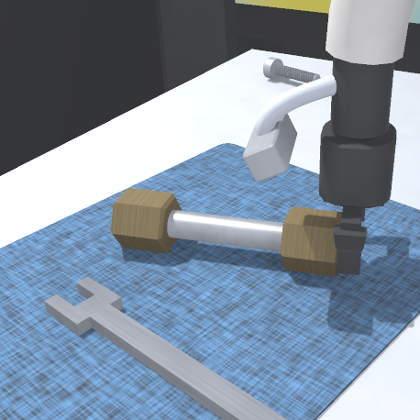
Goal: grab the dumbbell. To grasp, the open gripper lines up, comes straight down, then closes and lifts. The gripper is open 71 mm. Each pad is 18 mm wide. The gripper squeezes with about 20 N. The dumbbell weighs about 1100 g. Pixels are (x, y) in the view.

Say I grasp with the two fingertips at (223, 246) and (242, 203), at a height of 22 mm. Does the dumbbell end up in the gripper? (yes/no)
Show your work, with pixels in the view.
Way in: clear.
The fingers overlap it by 13 mm from their tips.
Width at the pads: 24 mm
Once gripped, the pads press on it head-on.
Weight: about 1100 g
Center of mass: (228, 230), 2 mm horizontally from the middle of where it's gripped
The pads can hold that.
Answer: yes
